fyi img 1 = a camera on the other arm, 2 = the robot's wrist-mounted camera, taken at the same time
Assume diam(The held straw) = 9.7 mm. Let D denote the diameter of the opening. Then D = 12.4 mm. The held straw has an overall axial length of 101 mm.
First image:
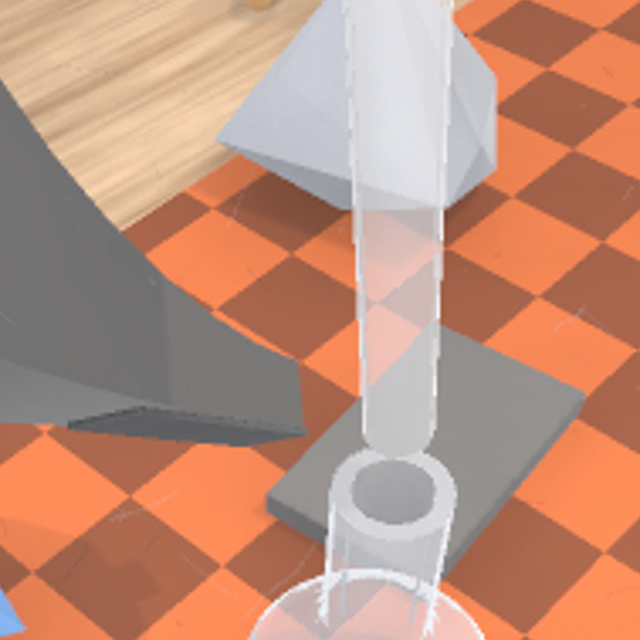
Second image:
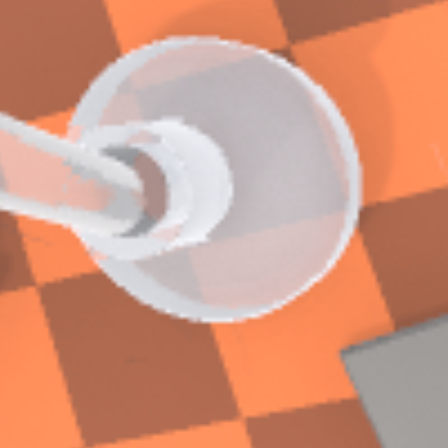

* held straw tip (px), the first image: [398, 428]
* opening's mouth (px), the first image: [393, 491]
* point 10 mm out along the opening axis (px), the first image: [400, 443]
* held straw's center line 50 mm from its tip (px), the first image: [398, 120]
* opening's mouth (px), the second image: [123, 191]
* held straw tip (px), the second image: [107, 197]
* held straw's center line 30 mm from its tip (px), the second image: [28, 171]
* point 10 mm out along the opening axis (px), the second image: [104, 195]
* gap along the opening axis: 12 mm
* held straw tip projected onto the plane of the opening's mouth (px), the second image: [130, 192]
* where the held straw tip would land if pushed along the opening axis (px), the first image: [390, 486]
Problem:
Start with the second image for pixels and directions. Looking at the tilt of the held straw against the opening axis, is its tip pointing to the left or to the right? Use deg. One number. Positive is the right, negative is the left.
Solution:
2
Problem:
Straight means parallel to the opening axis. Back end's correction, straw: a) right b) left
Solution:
a
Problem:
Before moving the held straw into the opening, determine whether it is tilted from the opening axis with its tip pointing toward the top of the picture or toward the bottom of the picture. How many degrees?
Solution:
down, 8°
